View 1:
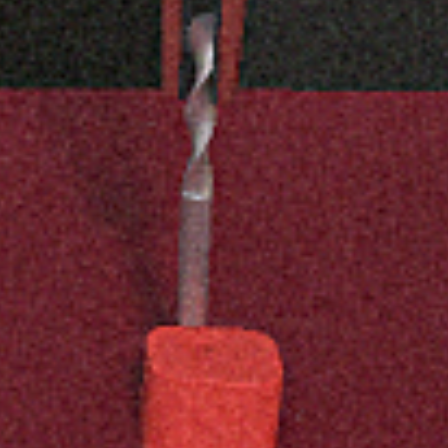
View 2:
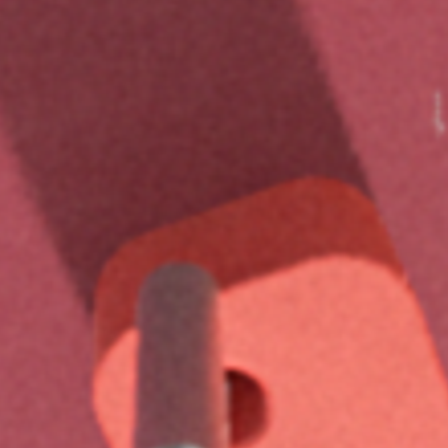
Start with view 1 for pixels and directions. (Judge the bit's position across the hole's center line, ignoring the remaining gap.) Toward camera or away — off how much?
12 mm away from the camera.
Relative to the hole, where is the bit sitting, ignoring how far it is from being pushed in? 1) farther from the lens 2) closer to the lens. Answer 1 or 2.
1
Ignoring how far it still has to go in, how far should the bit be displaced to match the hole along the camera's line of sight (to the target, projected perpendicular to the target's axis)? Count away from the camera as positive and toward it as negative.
-12 mm
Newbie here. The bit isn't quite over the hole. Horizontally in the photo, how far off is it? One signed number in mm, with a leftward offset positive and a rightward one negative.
+1 mm
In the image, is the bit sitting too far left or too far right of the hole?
Left
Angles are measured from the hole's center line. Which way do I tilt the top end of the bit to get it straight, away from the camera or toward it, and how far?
Away from the camera, 2 degrees
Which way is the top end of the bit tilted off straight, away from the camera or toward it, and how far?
Toward the camera, 2 degrees
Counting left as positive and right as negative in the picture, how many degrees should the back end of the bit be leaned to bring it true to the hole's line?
-3°
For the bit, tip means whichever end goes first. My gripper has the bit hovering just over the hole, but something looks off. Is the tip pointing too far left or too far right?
Too far right.
